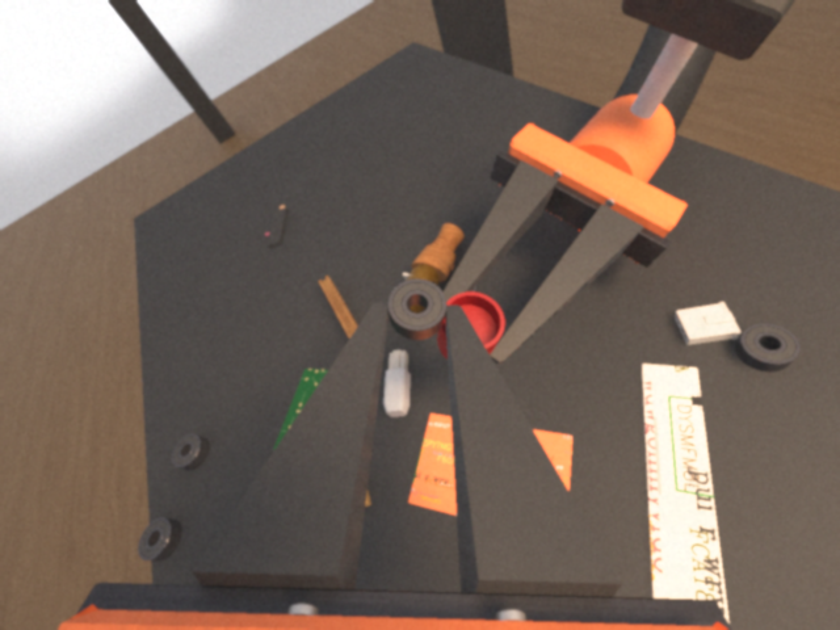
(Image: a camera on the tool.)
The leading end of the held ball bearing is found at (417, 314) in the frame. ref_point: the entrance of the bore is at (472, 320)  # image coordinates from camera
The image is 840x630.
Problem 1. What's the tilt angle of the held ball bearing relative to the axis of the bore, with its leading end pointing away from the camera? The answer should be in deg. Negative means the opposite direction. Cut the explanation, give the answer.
-1
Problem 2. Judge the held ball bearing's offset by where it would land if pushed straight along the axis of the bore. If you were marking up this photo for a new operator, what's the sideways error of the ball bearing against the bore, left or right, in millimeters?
Left, 24.4 mm
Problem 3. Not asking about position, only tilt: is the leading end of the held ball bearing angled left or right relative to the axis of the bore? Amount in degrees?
Right, 1°
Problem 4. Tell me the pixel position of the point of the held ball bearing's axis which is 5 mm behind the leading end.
(417, 309)
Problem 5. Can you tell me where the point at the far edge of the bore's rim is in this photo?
(476, 295)
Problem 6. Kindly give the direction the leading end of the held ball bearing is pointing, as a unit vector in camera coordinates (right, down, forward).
[-0.01, 0.45, 0.90]
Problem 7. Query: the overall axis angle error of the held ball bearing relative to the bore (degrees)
1°
